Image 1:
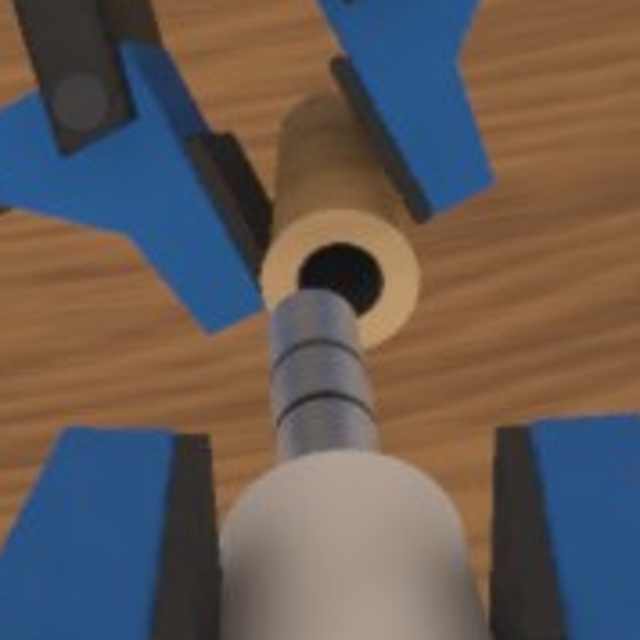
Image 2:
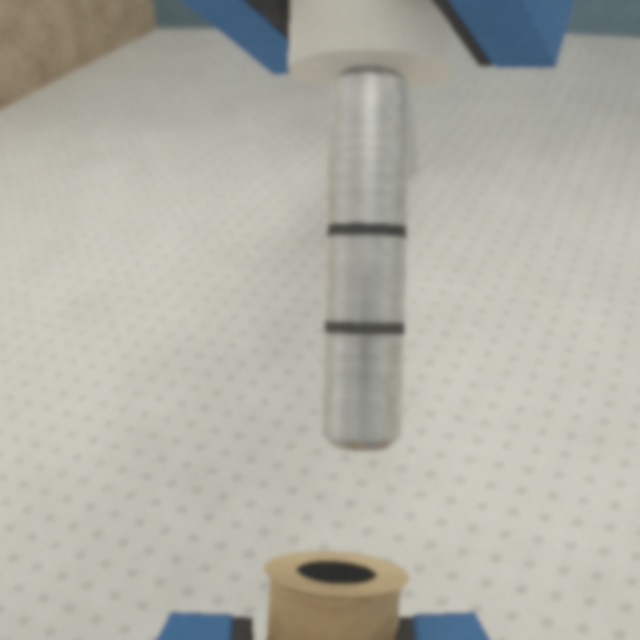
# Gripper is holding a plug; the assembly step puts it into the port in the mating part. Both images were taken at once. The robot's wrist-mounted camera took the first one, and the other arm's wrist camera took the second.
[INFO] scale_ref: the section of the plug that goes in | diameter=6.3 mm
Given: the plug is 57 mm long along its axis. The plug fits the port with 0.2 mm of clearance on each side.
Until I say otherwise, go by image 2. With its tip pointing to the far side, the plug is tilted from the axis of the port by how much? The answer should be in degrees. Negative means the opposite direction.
-1

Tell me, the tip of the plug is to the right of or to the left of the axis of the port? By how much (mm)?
Right, 1.2 mm

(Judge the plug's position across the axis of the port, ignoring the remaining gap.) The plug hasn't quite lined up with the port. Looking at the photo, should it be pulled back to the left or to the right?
It should be pulled back to the left.

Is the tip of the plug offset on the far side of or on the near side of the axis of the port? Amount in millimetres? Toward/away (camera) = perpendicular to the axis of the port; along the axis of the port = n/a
Near side, 2.5 mm

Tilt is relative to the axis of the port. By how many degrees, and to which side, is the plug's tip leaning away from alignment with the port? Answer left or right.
3 degrees, right

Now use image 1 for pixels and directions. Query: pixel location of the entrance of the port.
(340, 282)

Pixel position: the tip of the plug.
(312, 324)

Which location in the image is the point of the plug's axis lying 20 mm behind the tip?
(329, 464)

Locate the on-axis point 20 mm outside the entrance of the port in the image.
(345, 401)

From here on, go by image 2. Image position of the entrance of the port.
(336, 572)

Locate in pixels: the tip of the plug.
(361, 446)

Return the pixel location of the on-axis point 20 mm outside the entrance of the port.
(354, 336)

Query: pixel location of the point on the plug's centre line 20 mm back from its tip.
(367, 194)

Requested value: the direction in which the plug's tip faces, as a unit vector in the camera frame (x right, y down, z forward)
[-0.03, 1.00, -0.09]

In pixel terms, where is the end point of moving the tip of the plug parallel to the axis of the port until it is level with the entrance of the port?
(350, 582)

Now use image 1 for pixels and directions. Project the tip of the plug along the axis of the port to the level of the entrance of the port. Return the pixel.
(311, 262)
